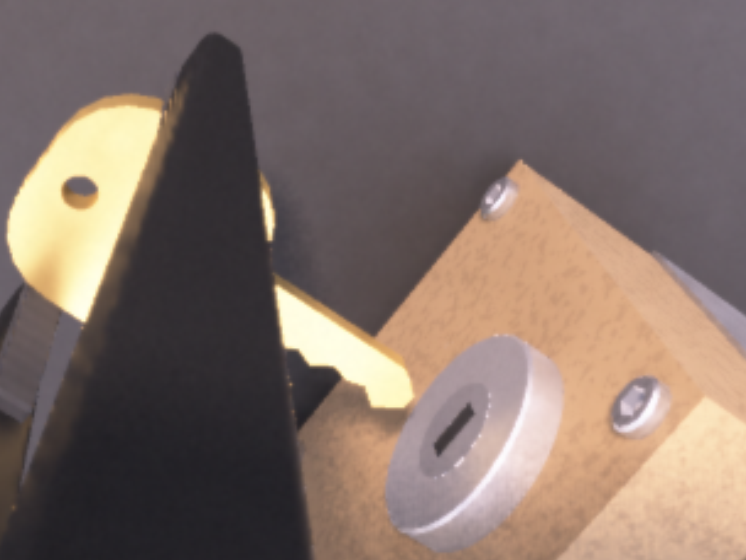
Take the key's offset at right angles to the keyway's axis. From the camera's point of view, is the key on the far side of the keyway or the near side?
The far side
